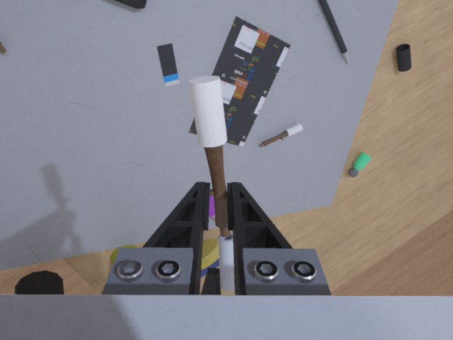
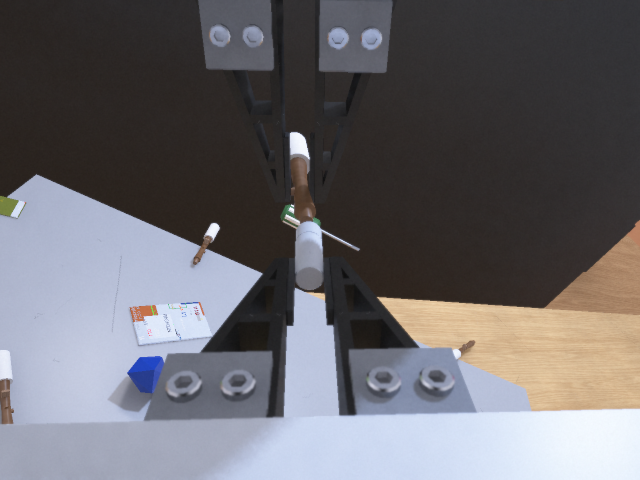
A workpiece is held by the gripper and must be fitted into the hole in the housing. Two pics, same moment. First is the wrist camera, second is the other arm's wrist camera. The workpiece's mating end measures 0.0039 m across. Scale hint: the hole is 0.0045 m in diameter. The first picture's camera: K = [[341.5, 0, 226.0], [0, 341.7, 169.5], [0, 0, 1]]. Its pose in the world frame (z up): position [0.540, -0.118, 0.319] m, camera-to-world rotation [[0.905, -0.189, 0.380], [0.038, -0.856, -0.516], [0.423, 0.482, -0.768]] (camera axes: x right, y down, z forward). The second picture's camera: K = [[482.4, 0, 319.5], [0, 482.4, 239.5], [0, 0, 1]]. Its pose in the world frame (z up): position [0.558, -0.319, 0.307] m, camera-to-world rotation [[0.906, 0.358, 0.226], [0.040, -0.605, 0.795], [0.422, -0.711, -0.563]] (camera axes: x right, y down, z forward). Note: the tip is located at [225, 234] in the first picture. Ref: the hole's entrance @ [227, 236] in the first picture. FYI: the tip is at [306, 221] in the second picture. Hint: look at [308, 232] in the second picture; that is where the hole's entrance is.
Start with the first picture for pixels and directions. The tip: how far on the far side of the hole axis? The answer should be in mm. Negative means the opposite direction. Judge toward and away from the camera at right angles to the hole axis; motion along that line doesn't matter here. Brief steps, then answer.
The first picture: tip at [225, 234], hole at [227, 236]
The second picture: tip at [306, 221], hole at [308, 232]
Let g be the gap along the axis, d the offset away from the first picture's camera, and s the offset to the right in the first picture
s ≈ -0.6 mm
In the first picture it looks 0.8 mm out along the axis: 0.83 g + 0.55 d = 0.8
In the second picture it looks 3.0 mm out along the axis: 0.47 g - 0.88 d - 0.02 s = 3.0
Solving: g = 2.4 mm, d = -2.1 mm
Final answer: -2.1

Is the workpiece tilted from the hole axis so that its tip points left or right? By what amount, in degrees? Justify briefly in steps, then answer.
Tip at [225, 234]
50 mm back along its center line: [207, 106]
If it were straight, that would be at [220, 102]
The difference has a component of 12.7 px left
At about 3.16 px/mm, that's 12.7 / 3.16 = 4.0 mm
Its back end leans asin(4.0 / 50) = 5° that way, so its tip points right
Final answer: Right, 5 degrees

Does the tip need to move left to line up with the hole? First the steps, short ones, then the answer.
Tip at [225, 234], hole at [227, 236]
Gap along the axis ≈ 2.4 mm
Pushed straight in, it lands at [225, 239]
Its miss has a component of 1.6 px left
Scale that way ≈ 2.6 px/mm
Offset = 1.6 / 2.6 = 0.6 mm
Final answer: No

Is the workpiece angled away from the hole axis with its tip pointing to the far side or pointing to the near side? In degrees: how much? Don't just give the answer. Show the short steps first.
If it were straight, the workpiece would be seen about 57° from end-on
It's seen about 52° from end-on
Its back end leans 57 - 52 = 5° to the near side, so its tip points to the far side
Final answer: Far side, 5 degrees
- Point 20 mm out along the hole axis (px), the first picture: [225, 189]
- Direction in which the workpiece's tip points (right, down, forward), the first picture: [0.11, 0.88, 0.46]
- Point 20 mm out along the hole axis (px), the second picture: [308, 202]
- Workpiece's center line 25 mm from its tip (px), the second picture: [300, 182]
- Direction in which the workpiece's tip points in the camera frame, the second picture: [0.11, 0.55, -0.83]
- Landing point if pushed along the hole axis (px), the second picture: [306, 225]

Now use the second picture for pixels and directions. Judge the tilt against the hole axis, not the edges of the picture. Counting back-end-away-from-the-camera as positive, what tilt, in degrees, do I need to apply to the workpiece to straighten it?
5 degrees

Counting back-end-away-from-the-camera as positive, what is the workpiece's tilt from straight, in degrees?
-5 degrees

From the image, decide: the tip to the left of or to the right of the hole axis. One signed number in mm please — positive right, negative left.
-0.6
